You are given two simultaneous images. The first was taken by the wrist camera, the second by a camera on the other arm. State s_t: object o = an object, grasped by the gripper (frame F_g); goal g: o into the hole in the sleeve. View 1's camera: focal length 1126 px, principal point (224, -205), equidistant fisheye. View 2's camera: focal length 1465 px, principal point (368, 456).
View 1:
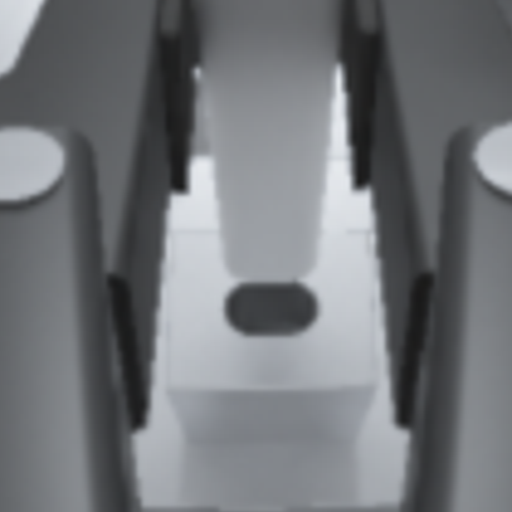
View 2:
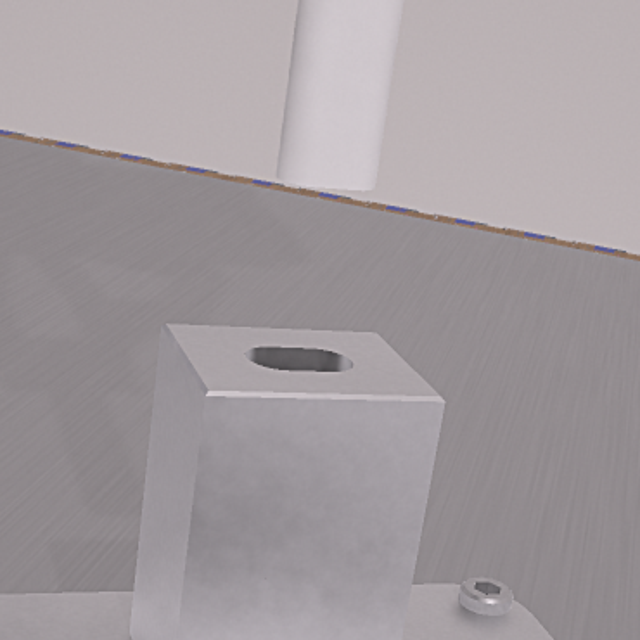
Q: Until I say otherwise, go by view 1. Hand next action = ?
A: It's lined up and straight, so guide it straight in.
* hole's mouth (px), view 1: (271, 308)
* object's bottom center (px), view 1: (270, 256)
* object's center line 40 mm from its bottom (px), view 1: (269, 73)
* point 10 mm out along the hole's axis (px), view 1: (270, 282)
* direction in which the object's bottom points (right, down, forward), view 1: [0.04, 0.68, 0.73]
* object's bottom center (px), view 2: (325, 181)
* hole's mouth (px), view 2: (299, 359)
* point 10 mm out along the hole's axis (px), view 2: (313, 263)
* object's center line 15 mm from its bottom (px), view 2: (348, 22)
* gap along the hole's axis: 18.3 mm
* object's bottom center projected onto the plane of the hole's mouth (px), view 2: (300, 359)
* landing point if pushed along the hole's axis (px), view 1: (271, 306)
